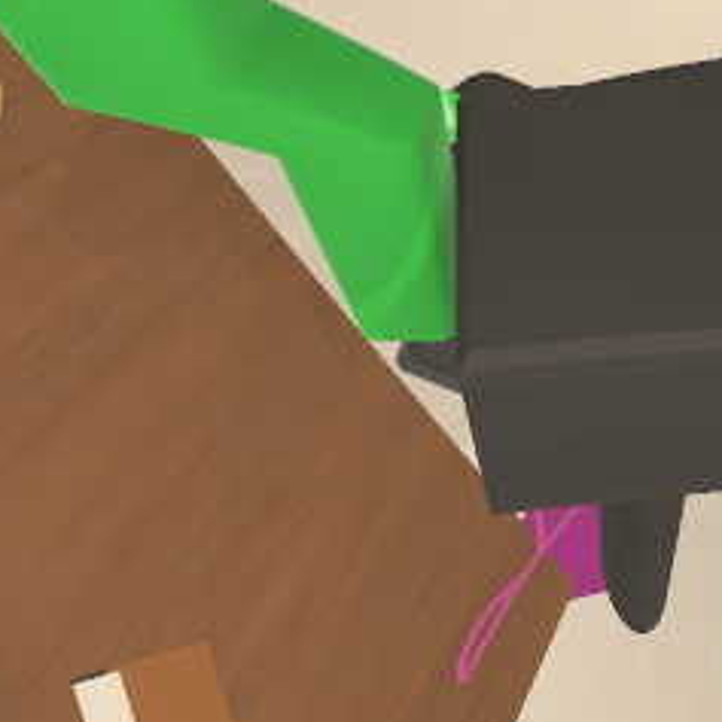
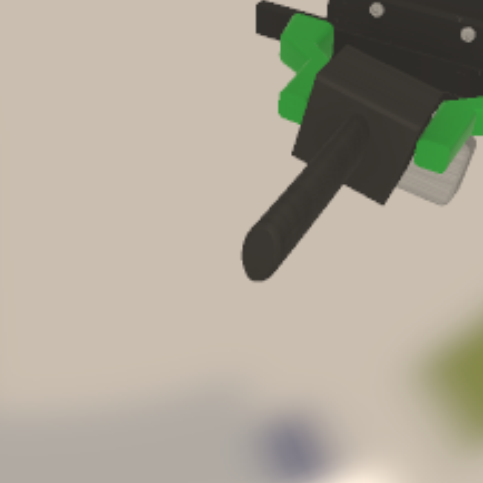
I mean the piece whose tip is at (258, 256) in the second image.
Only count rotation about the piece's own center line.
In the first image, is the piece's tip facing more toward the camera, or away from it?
Away
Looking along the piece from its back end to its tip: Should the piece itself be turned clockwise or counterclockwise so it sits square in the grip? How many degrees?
12° clockwise
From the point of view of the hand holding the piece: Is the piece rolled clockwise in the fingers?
No
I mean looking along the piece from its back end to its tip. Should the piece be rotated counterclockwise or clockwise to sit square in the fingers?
Clockwise
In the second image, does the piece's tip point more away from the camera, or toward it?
Toward
